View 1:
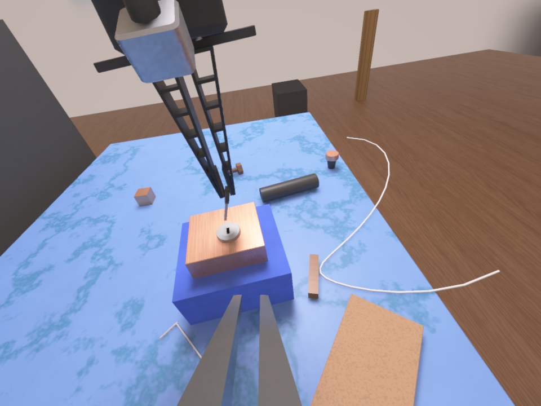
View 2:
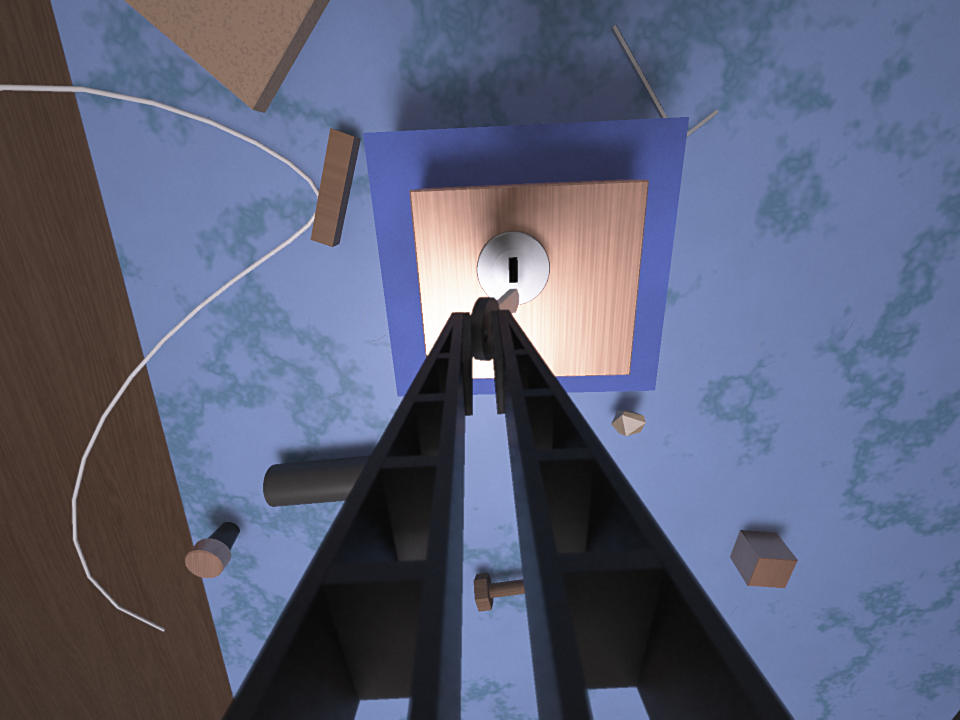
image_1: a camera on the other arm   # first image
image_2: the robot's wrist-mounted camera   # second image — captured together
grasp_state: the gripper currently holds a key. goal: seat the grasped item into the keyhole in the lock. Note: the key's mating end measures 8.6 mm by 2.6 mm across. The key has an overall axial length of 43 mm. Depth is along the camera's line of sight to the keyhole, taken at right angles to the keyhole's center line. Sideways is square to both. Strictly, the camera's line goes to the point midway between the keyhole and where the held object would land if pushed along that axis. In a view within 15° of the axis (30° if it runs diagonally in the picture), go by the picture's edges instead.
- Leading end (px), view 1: [225, 219]
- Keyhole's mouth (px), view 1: [228, 230]
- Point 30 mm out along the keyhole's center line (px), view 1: [221, 211]
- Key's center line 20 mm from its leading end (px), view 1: [226, 205]
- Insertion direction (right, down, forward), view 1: [0.13, 0.76, 0.64]
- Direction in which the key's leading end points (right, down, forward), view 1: [-0.16, 0.79, 0.59]
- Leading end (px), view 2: [515, 298]
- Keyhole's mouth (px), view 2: [513, 270]
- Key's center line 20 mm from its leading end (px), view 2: [499, 314]
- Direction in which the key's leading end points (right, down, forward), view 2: [0.31, -0.39, 0.87]
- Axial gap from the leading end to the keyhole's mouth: 9.6 mm
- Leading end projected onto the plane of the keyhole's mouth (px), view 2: [514, 291]
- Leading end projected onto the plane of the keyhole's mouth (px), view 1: [227, 225]
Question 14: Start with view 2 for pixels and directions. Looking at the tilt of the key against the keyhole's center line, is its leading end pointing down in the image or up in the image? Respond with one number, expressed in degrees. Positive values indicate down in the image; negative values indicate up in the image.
-1
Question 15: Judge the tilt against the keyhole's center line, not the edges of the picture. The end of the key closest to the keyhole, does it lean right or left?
It leans right.
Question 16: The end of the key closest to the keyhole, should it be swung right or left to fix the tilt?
It should be swung left.
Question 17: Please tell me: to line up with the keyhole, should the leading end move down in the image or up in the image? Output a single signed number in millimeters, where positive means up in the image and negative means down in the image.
8.0
